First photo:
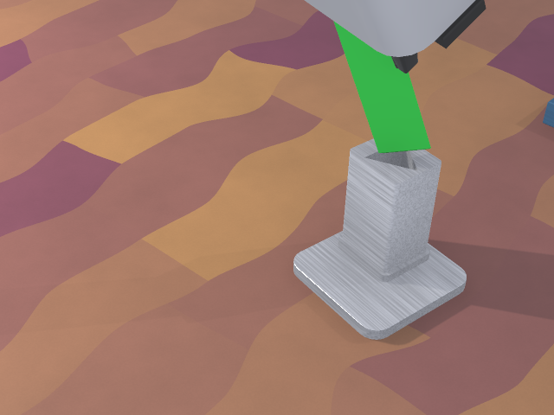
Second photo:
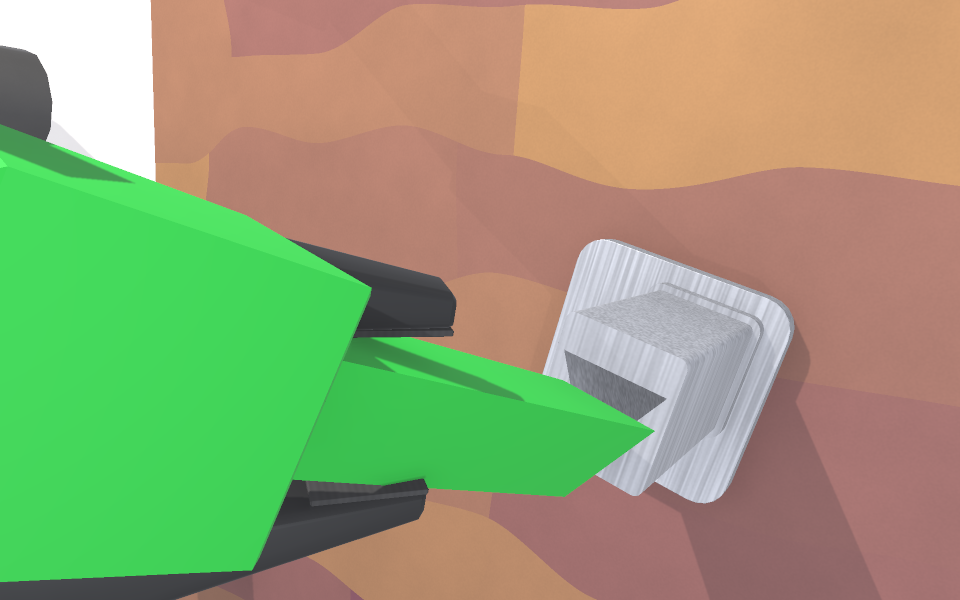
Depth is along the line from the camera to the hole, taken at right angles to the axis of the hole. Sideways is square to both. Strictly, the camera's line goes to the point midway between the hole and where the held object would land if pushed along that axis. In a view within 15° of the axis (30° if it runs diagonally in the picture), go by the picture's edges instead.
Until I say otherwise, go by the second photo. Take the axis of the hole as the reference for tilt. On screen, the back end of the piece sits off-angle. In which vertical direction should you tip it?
Down

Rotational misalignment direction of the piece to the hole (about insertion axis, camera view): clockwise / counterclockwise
counterclockwise

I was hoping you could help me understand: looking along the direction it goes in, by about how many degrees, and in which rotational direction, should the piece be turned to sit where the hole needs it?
2° clockwise

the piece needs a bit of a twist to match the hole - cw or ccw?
cw

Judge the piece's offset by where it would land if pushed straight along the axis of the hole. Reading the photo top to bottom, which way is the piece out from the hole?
Toward the bottom

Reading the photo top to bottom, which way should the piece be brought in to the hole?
Toward the top
